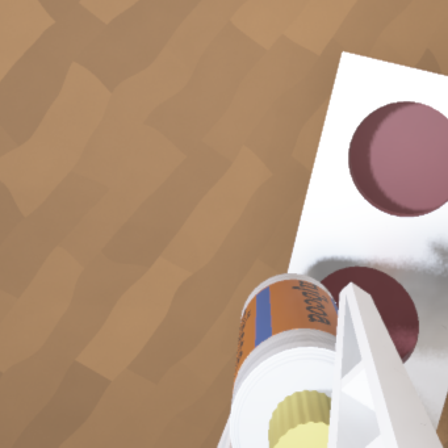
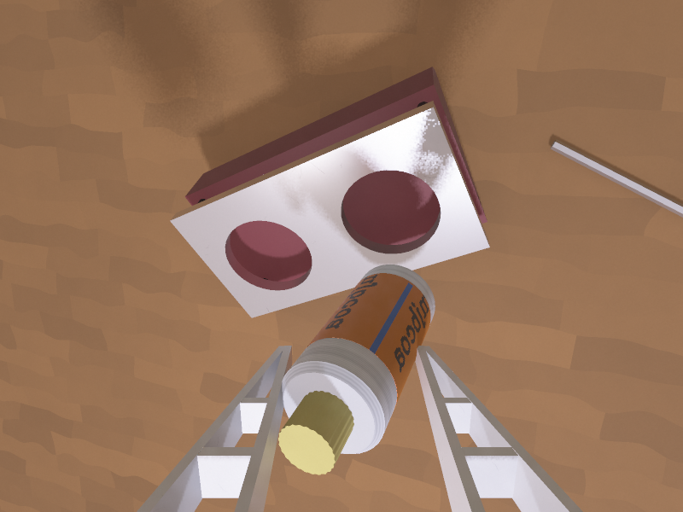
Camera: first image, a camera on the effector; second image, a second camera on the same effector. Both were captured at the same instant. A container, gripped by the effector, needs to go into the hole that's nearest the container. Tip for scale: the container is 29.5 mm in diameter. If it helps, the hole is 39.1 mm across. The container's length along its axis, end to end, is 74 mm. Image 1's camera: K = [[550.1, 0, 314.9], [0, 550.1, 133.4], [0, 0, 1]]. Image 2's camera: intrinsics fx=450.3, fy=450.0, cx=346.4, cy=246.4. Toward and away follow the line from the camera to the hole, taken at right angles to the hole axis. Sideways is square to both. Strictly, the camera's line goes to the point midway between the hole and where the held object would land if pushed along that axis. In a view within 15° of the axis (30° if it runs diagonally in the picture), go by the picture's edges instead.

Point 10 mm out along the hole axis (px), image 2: x=388, y=229
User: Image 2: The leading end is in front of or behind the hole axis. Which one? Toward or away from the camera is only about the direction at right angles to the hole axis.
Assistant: Behind
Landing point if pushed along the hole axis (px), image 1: x=311, y=291
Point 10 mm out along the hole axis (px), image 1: x=356, y=334
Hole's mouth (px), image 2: x=390, y=214
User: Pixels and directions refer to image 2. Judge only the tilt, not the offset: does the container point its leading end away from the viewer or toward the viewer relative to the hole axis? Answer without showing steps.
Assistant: Away
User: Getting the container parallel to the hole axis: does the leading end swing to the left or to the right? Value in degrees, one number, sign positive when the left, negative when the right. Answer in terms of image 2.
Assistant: +15
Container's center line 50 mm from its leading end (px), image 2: x=345, y=383
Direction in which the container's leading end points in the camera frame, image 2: [0.38, -0.38, 0.85]
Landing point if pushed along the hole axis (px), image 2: x=399, y=254
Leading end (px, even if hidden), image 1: x=289, y=319
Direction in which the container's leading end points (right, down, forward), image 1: [-0.10, 0.00, 1.00]
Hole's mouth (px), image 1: x=361, y=322
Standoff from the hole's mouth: 26.3 mm
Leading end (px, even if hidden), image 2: x=396, y=298
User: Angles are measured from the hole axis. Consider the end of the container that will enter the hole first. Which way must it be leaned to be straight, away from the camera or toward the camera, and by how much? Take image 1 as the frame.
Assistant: Toward the camera, 12°
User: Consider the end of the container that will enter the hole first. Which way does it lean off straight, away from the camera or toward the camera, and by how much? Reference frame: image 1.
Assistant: Away from the camera, 12°
